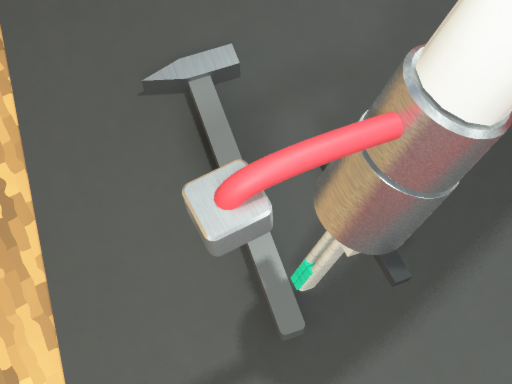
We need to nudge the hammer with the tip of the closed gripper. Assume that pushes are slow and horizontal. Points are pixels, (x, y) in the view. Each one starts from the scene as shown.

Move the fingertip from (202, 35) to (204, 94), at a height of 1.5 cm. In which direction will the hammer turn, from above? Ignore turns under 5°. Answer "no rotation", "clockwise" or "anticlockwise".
no rotation

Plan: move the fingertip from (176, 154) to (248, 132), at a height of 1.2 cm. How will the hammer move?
It slides, and turns counterclockwise by about 35° (seen from above).

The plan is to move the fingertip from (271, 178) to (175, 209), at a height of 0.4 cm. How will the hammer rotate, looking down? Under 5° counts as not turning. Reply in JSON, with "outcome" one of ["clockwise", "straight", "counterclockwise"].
{"outcome": "clockwise"}

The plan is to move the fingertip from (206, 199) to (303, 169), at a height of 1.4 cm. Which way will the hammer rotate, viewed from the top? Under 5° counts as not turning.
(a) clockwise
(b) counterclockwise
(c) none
b

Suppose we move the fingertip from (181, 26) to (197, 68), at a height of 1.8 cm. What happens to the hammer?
It slides along with almost no turn.

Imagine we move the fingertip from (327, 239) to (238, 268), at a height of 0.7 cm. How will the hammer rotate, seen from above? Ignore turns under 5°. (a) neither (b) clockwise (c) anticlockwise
b

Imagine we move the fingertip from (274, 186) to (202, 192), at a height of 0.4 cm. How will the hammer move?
It slides, and turns clockwise by about 25° (seen from above).

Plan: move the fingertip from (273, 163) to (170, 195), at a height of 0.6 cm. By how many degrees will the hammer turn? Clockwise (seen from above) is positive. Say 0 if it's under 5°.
37

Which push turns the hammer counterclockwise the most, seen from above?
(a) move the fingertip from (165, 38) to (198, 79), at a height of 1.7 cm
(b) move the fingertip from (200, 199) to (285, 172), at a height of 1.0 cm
(b)
